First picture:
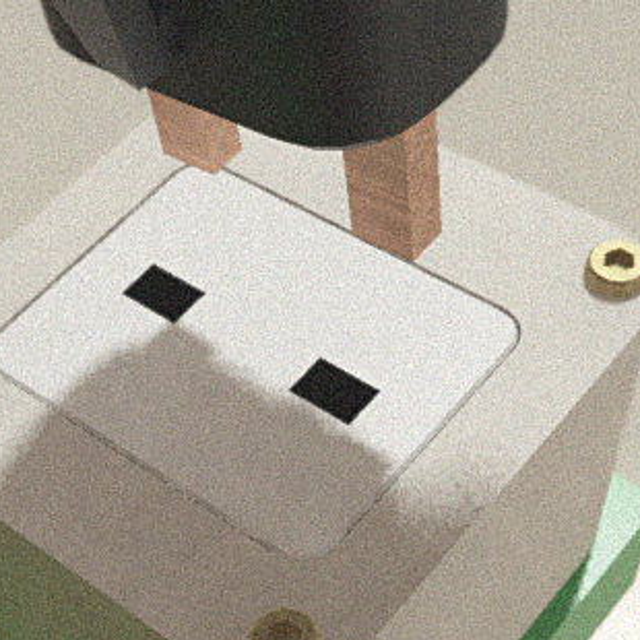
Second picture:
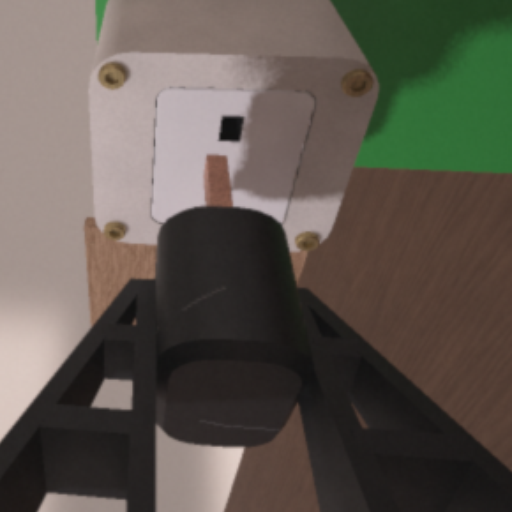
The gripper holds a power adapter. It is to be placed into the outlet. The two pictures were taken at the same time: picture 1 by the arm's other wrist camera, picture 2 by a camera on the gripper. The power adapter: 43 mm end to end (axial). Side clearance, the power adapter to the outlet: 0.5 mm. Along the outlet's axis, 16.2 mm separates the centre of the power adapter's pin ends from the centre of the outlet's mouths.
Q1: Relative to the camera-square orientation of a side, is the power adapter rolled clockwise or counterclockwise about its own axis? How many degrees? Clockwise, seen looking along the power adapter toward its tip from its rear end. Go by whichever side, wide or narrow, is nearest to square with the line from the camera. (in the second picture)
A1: clockwise, 9°

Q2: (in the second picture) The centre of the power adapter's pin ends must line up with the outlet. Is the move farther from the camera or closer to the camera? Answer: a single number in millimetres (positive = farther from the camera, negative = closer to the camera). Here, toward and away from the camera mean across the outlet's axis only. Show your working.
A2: The second picture: tip at (209, 200), outlet at (225, 165)
The first picture: tip at (296, 195), outlet at (245, 340)
Let g be the gap along the axis, d the offset away from the second picture's camera, and s the offset to the right in the second picture
s ≈ -4.6 mm
In the second picture it looks 7.1 mm out along the axis: 0.65 g + 0.76 d + 0.02 s = 7.1
In the first picture it looks 6.2 mm across the axis (right is positive): -0.82 d - 0.58 s = 6.2
Solving: g = 16.1 mm, d = -4.3 mm
So: 4.3

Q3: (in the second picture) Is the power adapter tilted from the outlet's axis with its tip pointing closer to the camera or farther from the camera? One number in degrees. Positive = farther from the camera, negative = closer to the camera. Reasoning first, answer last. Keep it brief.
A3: If it were straight, the power adapter would be seen about 44° from end-on
It's seen about 49° from end-on
Its rear end leans 49 - 44 = 5° farther from the camera, so its tip points closer to the camera
So: -5
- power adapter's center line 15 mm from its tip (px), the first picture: (271, 44)
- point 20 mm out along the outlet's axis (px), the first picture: (223, 182)
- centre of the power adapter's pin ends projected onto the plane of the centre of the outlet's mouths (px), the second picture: (204, 153)
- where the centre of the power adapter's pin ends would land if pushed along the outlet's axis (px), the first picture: (306, 321)

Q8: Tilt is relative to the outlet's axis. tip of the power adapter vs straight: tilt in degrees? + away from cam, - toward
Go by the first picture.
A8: -3°

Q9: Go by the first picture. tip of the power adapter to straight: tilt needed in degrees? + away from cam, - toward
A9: +3°
